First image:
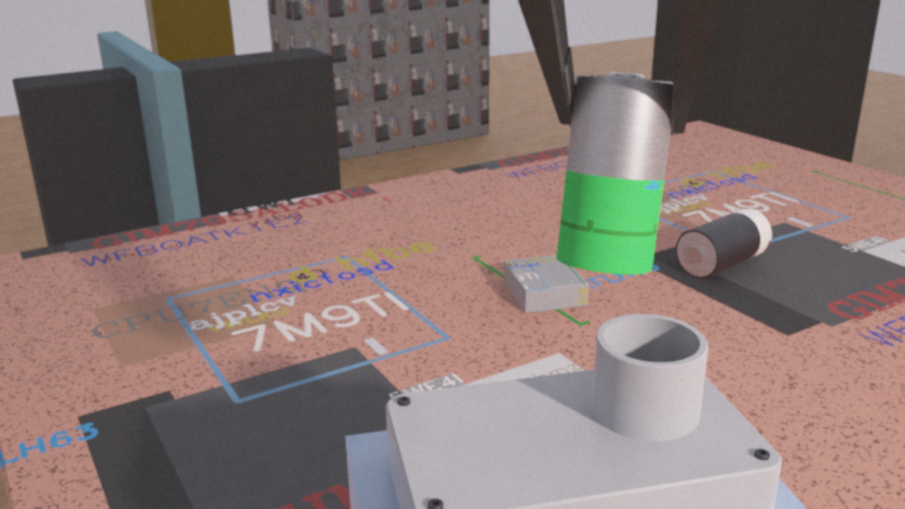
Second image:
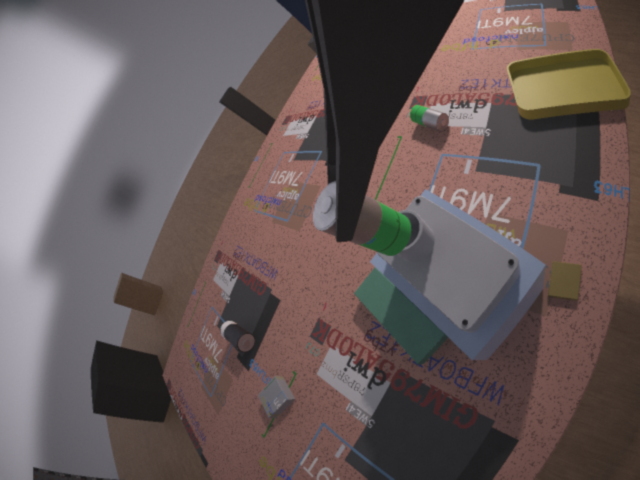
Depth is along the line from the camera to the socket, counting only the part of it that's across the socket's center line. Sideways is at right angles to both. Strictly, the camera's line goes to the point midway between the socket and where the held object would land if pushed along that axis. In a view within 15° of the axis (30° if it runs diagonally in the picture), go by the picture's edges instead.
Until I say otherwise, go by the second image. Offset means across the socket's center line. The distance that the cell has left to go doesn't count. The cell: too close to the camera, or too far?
Too close
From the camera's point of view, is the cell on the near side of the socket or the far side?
The near side.
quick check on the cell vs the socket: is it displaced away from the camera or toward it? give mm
toward the camera, 13 mm
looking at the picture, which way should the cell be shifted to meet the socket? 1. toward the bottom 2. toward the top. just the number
2
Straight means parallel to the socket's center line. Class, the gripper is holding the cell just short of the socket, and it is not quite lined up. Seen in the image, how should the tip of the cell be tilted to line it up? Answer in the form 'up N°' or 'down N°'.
down 11°
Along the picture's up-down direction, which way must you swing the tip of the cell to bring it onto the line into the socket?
Downward
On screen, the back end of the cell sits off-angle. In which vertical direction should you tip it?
Up
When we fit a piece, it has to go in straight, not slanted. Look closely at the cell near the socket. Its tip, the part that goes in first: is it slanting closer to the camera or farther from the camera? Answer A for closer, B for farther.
A
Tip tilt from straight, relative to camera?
8° toward the camera.
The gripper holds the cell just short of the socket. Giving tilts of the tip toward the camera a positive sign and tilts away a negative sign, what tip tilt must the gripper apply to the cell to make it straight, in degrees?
-8°
